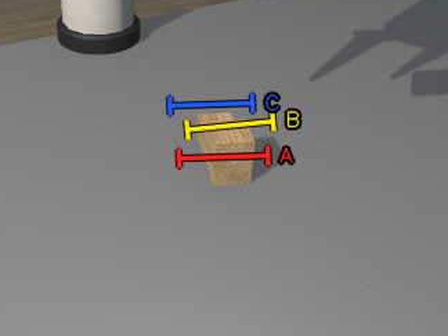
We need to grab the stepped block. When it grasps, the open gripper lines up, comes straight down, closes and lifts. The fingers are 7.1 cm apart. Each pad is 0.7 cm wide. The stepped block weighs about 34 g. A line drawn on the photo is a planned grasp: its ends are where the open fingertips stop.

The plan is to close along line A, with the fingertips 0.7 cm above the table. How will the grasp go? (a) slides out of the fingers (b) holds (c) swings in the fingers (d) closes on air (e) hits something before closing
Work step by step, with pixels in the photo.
Open fingertips: (179, 158) and (267, 155)
Way in: clear.
The fingers overlap it by 3.1 cm from their tips.
Width at the pads: 2.8 cm
Once gripped, the pads press on it head-on.
Weight: about 34 g
Center of mass: (224, 145), 0.4 cm horizontally from the middle of where it's gripped
The pads can hold that.
Answer: b
